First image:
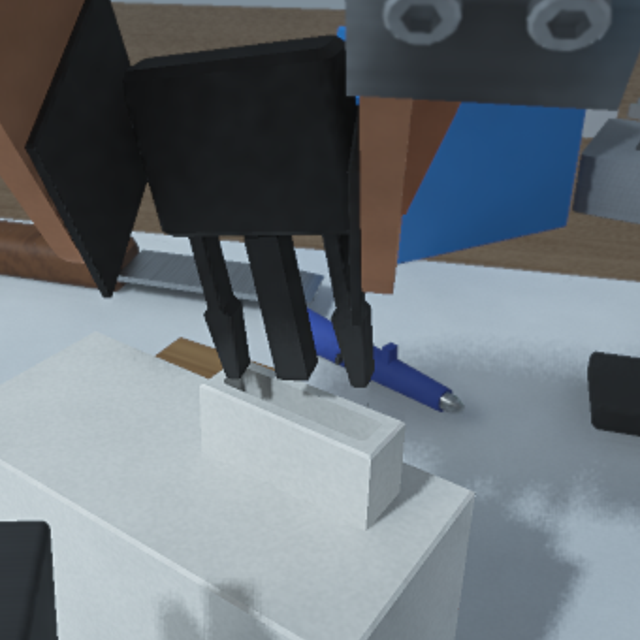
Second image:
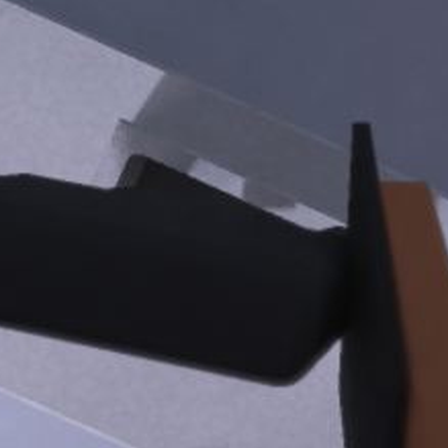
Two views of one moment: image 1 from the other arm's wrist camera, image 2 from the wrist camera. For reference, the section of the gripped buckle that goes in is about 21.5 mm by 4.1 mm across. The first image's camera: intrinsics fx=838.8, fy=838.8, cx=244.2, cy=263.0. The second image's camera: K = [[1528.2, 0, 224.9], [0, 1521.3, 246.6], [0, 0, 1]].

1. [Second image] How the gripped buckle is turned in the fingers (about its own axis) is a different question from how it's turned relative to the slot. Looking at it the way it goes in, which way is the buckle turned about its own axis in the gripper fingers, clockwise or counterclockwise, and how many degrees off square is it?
10° clockwise

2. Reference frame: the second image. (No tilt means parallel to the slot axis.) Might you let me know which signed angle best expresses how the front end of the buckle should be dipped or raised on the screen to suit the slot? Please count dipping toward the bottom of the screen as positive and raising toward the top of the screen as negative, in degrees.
+3°

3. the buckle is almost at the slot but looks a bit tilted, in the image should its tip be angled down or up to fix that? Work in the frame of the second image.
its tip should be angled down.

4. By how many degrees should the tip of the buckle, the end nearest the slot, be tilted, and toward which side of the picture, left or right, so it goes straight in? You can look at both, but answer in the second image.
11° to the left

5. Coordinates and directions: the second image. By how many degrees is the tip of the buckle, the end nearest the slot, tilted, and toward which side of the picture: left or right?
11° to the right

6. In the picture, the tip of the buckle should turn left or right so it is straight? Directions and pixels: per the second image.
left

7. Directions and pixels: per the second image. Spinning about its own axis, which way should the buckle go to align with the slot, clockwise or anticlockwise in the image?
It should go clockwise.
